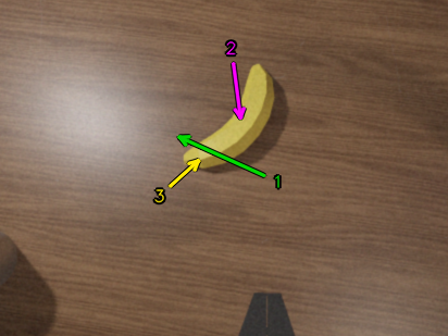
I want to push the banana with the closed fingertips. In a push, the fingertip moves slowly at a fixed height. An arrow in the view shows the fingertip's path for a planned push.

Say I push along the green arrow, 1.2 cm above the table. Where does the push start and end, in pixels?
From (264, 175) to (179, 137)

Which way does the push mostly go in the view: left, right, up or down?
left

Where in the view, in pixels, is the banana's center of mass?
(239, 122)

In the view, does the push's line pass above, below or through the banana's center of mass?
Below it

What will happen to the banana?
It slides, and turns clockwise by about 30° (seen from above).
